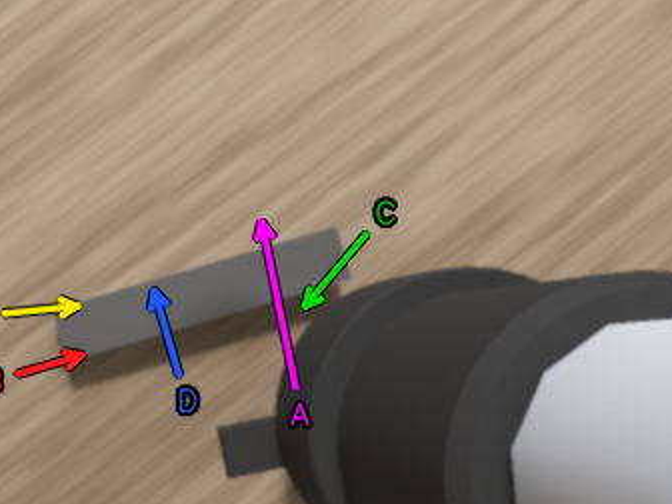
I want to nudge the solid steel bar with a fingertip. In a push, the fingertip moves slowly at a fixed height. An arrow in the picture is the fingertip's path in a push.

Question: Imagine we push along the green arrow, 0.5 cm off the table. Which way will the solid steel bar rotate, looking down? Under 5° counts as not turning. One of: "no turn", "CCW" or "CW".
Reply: CW
